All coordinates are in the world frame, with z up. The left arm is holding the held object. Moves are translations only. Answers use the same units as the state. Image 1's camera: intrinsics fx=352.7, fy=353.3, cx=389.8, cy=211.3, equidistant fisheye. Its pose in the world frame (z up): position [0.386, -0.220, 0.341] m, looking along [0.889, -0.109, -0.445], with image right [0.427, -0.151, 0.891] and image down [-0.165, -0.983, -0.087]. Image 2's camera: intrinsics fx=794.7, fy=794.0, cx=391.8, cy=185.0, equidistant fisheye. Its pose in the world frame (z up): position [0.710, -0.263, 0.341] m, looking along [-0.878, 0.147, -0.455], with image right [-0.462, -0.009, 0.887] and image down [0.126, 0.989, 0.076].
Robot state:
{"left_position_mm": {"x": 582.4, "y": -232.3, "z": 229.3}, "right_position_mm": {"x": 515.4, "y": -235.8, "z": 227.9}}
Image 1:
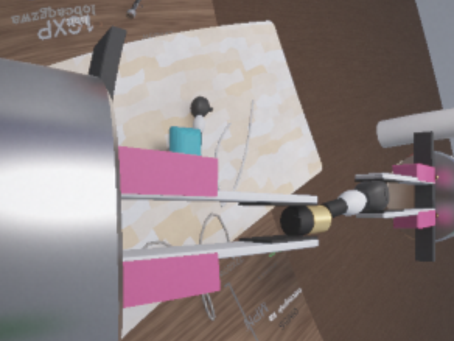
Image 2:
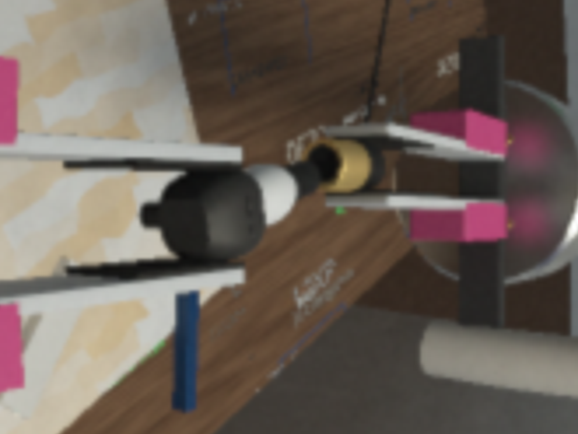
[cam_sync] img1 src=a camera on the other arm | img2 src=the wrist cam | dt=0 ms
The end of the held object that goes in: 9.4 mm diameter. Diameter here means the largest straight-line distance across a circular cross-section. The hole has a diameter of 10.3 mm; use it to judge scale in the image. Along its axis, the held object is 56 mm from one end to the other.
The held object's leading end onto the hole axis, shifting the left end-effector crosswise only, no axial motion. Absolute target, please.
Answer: {"x": 581.9, "y": -235.9, "z": 230.6}
